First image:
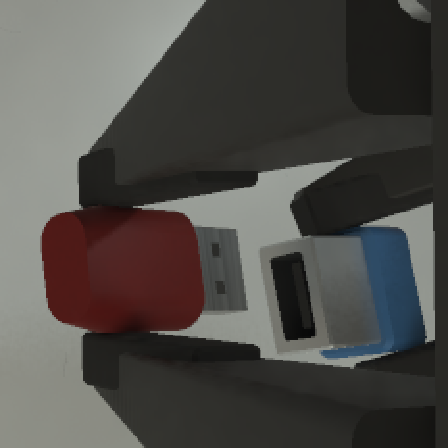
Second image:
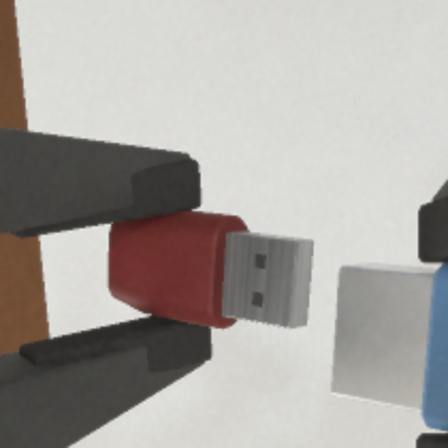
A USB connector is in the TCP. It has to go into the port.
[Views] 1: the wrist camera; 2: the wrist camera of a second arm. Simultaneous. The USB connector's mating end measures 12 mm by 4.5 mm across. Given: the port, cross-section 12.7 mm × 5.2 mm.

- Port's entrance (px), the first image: [293, 296]
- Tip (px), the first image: [229, 272]
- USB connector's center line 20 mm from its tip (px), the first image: [135, 269]
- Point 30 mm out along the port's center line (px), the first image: [155, 304]
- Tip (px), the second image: [303, 284]
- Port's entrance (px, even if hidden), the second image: [351, 328]
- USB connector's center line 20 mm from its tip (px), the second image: [188, 266]
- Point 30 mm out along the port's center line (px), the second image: [172, 301]
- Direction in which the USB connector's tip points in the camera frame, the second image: [0.78, 0.18, -0.60]
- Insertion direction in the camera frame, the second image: [0.78, 0.15, -0.61]
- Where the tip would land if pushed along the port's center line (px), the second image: [365, 292]
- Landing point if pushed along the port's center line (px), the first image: [269, 271]

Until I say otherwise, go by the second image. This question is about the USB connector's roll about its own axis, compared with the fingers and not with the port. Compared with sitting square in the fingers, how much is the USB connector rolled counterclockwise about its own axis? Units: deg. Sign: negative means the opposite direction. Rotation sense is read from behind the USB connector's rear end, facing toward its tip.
+9

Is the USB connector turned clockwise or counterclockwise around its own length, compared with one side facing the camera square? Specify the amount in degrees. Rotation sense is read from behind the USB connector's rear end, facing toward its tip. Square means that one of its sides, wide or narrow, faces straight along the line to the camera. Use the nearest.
9° clockwise

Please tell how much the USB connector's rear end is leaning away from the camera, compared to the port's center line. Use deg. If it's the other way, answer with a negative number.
-1

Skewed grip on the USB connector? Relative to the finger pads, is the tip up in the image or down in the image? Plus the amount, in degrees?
2° down

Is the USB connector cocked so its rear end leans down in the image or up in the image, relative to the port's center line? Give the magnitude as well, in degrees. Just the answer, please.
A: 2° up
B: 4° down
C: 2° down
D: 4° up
A

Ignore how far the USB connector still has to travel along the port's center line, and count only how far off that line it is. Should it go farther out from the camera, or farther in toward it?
Farther in toward the camera, 2.3 mm.

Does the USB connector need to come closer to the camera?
Yes.

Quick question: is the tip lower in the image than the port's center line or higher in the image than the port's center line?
Higher

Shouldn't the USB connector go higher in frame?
No
